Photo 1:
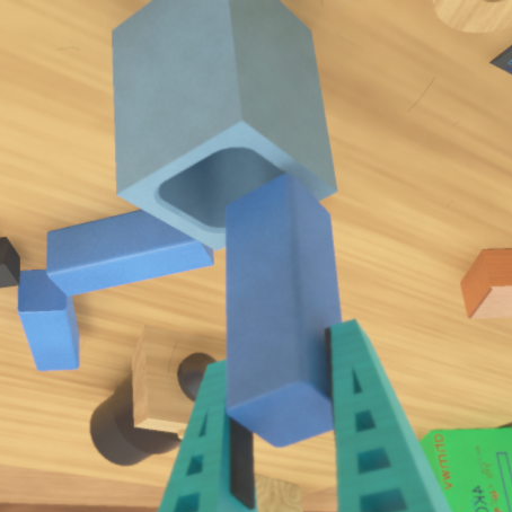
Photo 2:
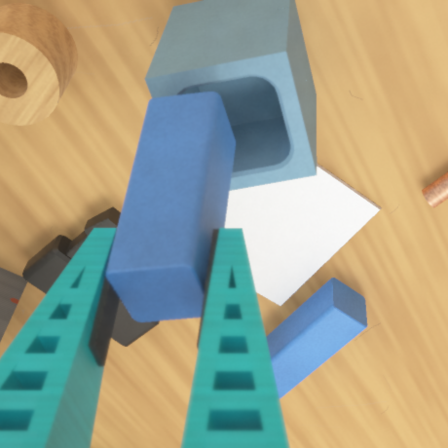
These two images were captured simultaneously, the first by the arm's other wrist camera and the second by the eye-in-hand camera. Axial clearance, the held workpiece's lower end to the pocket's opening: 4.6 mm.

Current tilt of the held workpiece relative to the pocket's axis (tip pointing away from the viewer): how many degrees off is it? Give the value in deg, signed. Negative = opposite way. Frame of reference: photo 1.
12
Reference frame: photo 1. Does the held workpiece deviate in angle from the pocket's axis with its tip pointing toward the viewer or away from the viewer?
away
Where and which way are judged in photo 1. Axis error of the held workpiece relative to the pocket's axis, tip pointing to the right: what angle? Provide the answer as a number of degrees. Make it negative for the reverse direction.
3
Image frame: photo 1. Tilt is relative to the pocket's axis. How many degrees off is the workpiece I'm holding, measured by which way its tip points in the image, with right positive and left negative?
3°
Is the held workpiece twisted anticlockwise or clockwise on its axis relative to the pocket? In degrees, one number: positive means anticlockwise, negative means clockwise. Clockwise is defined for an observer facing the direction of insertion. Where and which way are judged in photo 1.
-2
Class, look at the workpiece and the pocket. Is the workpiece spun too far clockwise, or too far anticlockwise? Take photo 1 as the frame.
clockwise
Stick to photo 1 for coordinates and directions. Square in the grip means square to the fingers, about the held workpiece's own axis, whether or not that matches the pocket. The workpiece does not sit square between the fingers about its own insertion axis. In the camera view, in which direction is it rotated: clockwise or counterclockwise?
Counterclockwise
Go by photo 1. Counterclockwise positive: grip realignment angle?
-8°
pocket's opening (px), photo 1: x=228, y=193
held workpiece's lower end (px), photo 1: x=278, y=211
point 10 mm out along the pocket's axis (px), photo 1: x=232, y=241
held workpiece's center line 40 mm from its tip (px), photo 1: x=289, y=406
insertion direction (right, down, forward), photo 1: [-0.05, -0.90, 0.44]
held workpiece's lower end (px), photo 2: x=193, y=122
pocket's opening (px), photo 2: x=235, y=129
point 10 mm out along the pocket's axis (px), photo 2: x=230, y=154
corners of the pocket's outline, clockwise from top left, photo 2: x=170, y=93, x=271, y=74, x=295, y=163, x=201, y=180
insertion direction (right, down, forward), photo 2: [-0.03, -0.64, 0.77]
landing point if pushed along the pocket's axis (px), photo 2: x=196, y=111
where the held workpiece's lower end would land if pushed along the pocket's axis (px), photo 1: x=275, y=190
